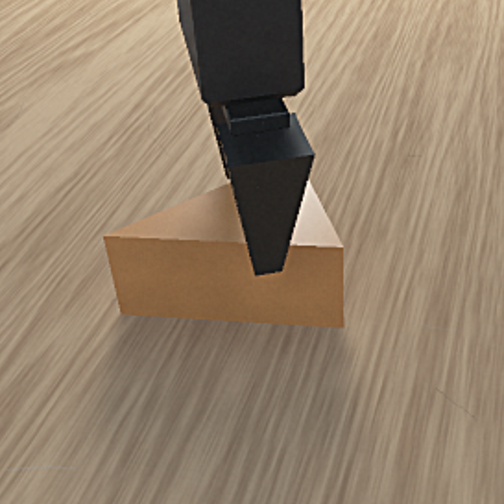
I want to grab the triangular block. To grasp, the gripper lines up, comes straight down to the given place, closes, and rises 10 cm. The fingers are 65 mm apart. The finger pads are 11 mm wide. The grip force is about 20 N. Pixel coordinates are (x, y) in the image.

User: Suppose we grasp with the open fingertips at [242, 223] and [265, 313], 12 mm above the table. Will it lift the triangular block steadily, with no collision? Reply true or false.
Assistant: true
